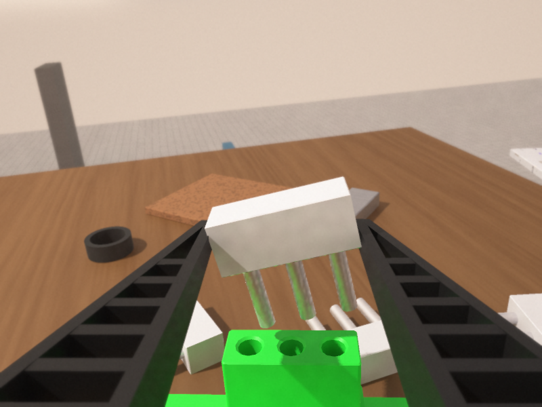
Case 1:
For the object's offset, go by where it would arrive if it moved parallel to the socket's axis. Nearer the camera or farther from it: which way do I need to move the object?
Nearer the camera.

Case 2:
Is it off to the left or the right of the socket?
right

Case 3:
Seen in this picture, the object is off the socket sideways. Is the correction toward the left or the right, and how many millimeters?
Toward the left, 5.1 mm

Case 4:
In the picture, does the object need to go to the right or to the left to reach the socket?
It needs to go to the left.

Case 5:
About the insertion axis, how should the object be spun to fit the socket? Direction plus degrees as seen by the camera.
CW 3°

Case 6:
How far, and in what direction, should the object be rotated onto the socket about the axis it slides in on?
3 degrees clockwise

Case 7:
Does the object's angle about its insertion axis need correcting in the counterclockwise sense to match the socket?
No.

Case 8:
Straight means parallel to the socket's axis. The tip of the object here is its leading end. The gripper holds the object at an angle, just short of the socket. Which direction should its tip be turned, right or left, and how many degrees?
Left, 12 degrees

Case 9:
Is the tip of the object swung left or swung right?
It's swung right.

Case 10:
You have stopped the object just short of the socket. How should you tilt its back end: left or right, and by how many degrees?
Right, 12°
